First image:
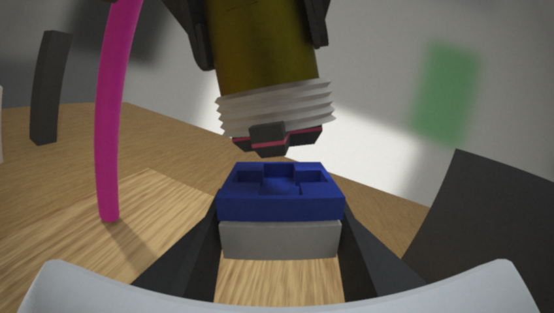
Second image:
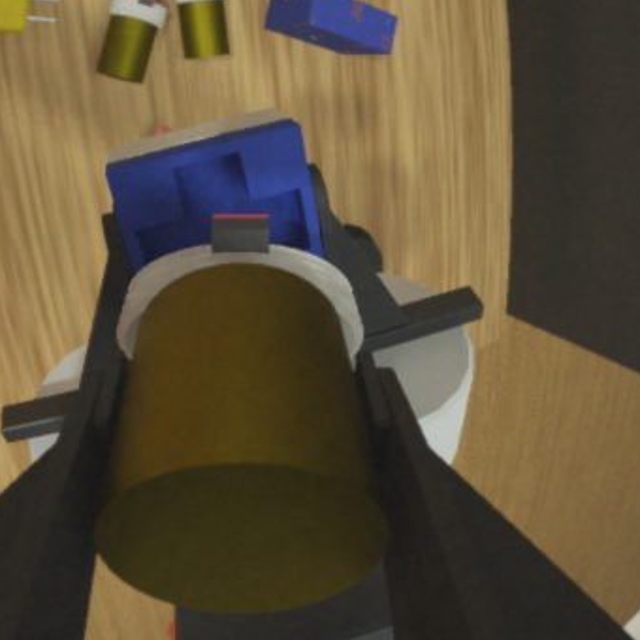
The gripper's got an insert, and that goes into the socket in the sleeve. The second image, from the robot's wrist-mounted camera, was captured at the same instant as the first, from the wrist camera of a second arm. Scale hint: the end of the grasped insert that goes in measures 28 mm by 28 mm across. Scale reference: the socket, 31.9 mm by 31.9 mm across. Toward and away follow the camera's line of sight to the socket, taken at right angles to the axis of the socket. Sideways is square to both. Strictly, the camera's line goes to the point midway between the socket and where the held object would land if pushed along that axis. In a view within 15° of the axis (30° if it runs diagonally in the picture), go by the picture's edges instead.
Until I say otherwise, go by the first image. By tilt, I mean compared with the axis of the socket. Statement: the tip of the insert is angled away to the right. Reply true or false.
true

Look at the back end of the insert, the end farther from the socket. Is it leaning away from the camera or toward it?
Toward it

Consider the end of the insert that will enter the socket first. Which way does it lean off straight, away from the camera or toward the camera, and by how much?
Away from the camera, 4°

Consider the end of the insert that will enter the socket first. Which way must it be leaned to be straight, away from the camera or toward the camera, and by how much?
Toward the camera, 4°

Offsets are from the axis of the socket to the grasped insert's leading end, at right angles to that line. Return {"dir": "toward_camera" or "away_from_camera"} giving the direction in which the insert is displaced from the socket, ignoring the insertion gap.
{"dir": "toward_camera"}

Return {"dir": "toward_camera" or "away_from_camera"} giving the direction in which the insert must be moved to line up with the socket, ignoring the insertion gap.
{"dir": "away_from_camera"}

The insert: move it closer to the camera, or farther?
Farther
